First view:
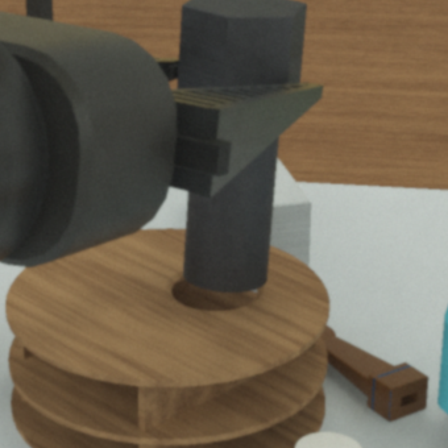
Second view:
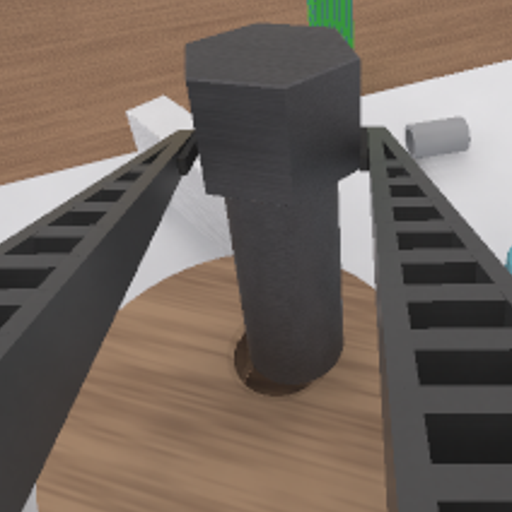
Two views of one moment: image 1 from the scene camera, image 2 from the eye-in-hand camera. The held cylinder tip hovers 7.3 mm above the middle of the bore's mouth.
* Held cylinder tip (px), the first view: x=224, y=276
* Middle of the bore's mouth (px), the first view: x=214, y=287
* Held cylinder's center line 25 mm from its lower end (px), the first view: x=229, y=209
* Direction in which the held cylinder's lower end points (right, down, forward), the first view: [-0.03, 0.94, 0.35]
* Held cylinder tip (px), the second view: x=296, y=342
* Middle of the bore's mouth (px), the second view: x=281, y=348
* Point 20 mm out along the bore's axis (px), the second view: x=275, y=310
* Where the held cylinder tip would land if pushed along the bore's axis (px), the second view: x=298, y=356
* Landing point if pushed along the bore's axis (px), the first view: x=224, y=294
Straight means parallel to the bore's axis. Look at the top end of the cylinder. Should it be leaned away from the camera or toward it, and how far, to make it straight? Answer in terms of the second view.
Toward the camera, 6 degrees
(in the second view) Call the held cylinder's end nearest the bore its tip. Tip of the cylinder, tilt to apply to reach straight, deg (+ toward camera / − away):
-6°
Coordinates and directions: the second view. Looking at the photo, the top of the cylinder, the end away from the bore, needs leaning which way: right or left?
left
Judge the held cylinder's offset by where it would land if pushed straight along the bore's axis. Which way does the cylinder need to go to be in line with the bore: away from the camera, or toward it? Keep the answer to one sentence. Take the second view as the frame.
It needs to go away from the camera.
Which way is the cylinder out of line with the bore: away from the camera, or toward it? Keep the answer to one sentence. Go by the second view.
It is out of line toward the camera.
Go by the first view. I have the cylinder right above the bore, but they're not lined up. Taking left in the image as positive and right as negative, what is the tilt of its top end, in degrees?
-3°
